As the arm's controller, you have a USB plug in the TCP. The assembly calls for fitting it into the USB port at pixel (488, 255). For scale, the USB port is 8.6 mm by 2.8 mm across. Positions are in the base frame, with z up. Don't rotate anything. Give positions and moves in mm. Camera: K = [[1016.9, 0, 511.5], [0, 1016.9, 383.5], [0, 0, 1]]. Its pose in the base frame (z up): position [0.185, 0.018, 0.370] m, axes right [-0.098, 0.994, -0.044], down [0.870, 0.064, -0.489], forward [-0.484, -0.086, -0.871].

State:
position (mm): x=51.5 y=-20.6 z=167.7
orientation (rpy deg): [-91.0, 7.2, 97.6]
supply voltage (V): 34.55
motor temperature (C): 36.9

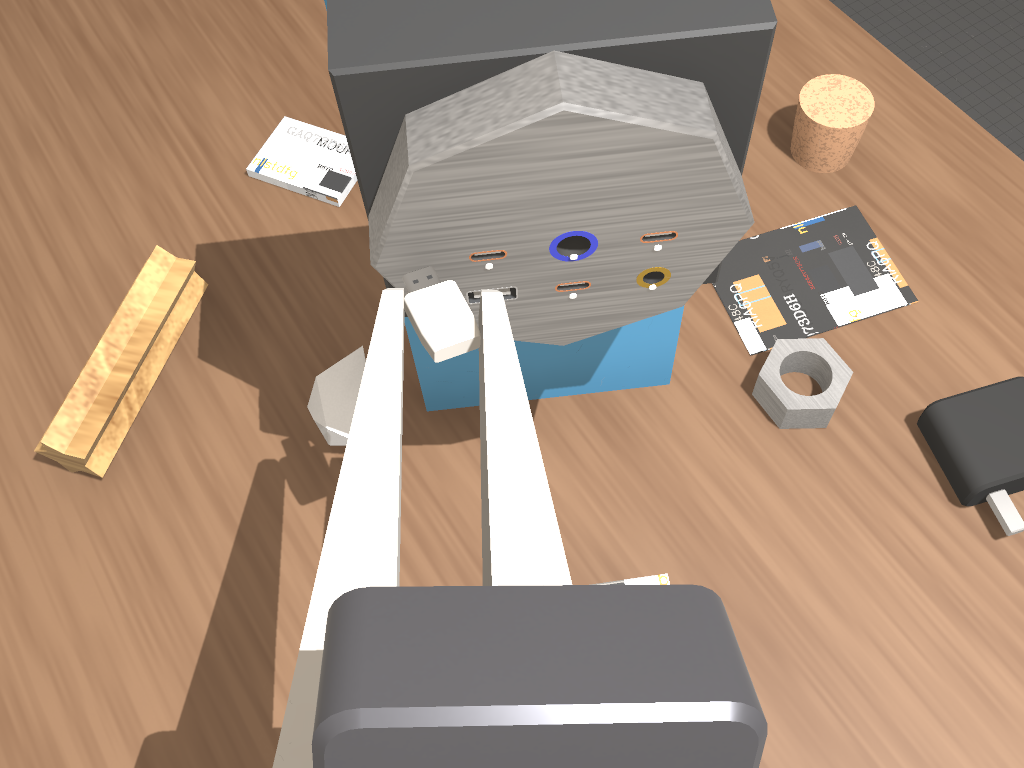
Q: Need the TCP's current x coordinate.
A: 51.5
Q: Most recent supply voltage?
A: 34.55 V
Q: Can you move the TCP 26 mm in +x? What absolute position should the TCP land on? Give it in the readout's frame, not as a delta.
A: x=77.5 y=-20.6 z=167.7
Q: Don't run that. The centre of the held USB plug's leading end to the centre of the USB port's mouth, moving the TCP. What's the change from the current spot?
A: x=-6.6 y=16.7 z=-0.6
